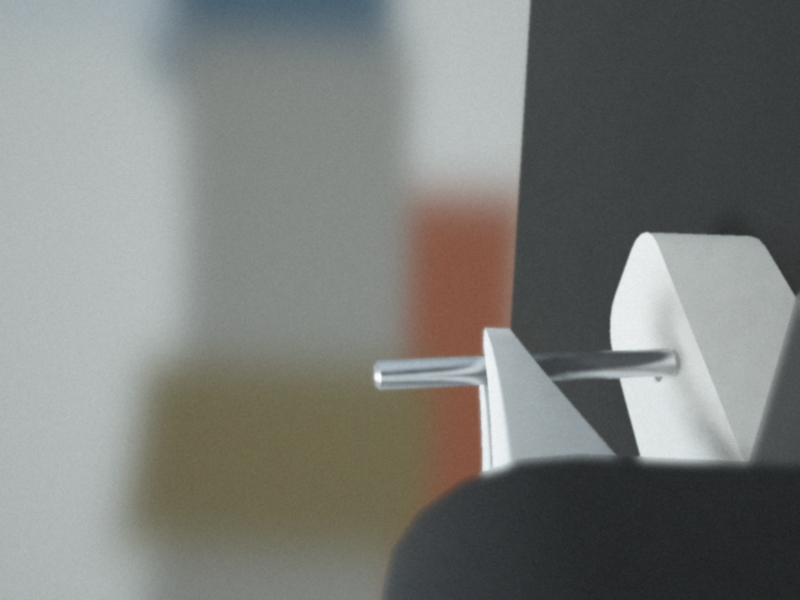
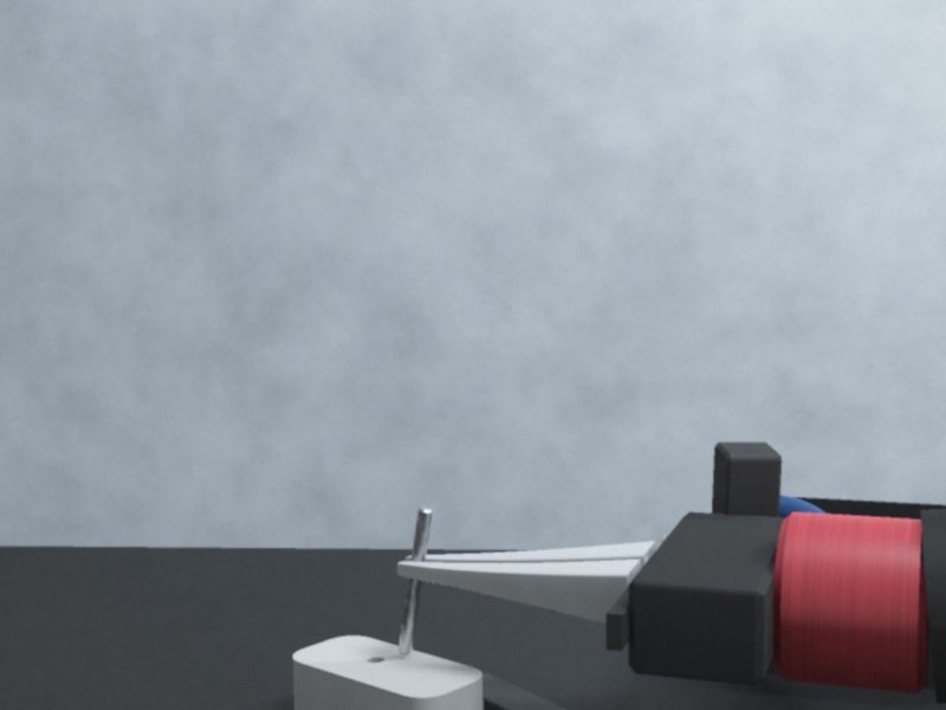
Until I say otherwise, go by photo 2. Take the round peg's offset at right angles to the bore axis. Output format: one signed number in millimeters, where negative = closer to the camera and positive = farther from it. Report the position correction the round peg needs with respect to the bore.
-1.9

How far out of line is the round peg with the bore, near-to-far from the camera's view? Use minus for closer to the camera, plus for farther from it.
+1.9 mm

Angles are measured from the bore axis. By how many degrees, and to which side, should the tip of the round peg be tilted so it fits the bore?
9° to the right

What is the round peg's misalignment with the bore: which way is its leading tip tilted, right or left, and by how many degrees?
Left, 9 degrees

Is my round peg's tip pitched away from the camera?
Yes.

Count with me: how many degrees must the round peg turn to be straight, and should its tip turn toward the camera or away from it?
4 degrees, toward the camera.

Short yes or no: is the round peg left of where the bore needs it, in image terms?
No

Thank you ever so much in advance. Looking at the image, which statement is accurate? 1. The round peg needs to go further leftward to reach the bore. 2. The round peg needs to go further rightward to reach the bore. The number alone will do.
1

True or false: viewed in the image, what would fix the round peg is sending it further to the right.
False
